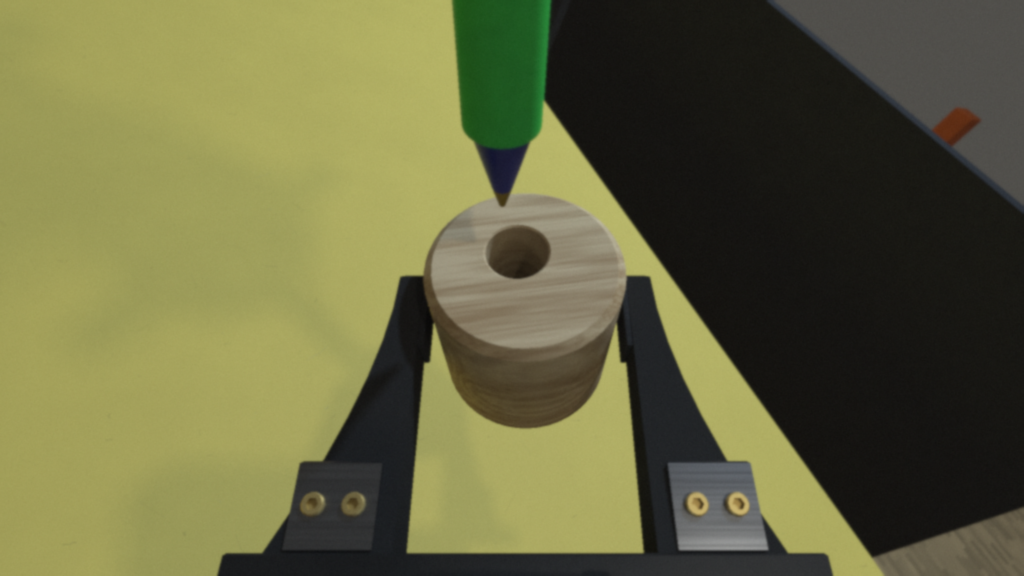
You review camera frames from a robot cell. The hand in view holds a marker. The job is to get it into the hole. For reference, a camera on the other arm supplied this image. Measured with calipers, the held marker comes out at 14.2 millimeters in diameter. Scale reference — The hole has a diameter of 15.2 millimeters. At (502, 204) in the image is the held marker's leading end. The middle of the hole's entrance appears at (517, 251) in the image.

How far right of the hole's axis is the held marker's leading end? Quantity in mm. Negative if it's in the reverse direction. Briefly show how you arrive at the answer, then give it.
Leading end at (502, 204), hole at (517, 251)
Gap along the axis ≈ 18.6 mm
Pushed straight in, it lands at (505, 256)
Its miss has a component of 11.7 px left
Scale that way ≈ 4.23 px/mm
Offset = 11.7 / 4.23 = 2.8 mm
=> -2.8

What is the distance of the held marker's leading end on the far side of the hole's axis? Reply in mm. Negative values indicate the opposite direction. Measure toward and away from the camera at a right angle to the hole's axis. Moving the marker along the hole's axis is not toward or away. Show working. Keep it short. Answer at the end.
Leading end at (502, 204), hole at (517, 251)
Gap along the axis ≈ 18.6 mm
Pushed straight in, it lands at (505, 256)
Its miss has a component of 5.1 px toward the camera
Scale that way ≈ 3.43 px/mm
Offset = 5.1 / 3.43 = 1.5 mm
=> -1.5

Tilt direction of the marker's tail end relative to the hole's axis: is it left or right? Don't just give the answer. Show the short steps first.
Leading end at (502, 204)
30 mm back along its center line: (501, 72)
If it were straight, that would be at (494, 79)
The difference has a component of 7.5 px right
At about 6.21 px/mm, that's 7.5 / 6.21 = 1.2 mm
Its tail end leans asin(1.2 / 30) = 2° that way, so its leading end points left
=> right

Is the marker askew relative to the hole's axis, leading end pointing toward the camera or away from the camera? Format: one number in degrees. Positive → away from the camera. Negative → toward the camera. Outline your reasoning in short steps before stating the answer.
If it were straight, the marker would be seen about 41° from end-on
It's seen about 45° from end-on
Its tail end leans 45 - 41 = 4° away from the camera, so its leading end points toward the camera
=> -4

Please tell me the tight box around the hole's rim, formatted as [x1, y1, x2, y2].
[485, 226, 548, 277]

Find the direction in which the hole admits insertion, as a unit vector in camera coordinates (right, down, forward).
[0.01, 0.54, 0.84]

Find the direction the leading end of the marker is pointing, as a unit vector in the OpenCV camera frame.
[-0.03, 0.60, 0.80]

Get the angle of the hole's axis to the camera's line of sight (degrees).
36

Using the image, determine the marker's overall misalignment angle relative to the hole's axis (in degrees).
4
